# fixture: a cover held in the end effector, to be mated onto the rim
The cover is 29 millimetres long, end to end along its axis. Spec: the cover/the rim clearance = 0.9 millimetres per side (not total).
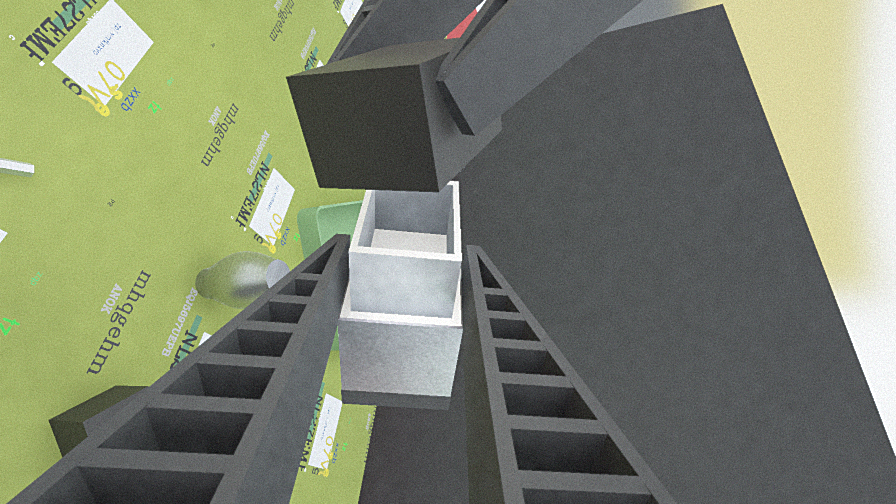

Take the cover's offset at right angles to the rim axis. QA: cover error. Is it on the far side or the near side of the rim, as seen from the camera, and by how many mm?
Far side, 4.2 mm
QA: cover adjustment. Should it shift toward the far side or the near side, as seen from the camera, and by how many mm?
Near side, 4.2 mm
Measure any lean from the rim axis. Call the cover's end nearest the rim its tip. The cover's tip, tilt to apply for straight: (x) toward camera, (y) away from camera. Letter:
y
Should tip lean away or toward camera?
away
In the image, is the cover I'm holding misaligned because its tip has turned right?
Yes
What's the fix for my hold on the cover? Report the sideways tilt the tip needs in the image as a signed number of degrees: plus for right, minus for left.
-14°
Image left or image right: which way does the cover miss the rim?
Image right
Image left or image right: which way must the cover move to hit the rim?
Image left
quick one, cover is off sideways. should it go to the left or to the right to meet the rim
to the left
